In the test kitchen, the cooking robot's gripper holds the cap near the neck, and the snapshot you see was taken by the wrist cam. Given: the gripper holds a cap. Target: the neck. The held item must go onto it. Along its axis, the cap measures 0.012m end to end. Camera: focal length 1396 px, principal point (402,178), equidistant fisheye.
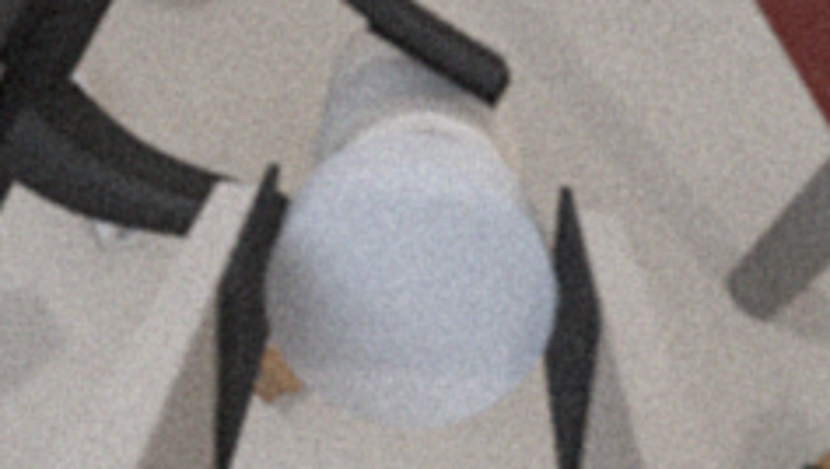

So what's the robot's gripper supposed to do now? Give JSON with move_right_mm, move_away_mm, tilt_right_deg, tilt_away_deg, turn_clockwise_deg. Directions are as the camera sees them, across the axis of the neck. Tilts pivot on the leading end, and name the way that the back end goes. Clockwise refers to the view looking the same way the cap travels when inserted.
{"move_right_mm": 1.5, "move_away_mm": 1.5, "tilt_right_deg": 3, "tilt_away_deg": -3, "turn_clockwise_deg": 0}
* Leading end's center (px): (412,262)
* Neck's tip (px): (421,205)
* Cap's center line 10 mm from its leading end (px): (410,294)
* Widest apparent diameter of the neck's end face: 180 px
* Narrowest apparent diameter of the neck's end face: 171 px
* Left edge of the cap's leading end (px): (278,267)
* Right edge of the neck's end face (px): (510,200)
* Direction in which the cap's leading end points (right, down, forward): [0.04, -0.32, 0.95]
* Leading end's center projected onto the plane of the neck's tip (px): (409,196)
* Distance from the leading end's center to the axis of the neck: 2.2 mm
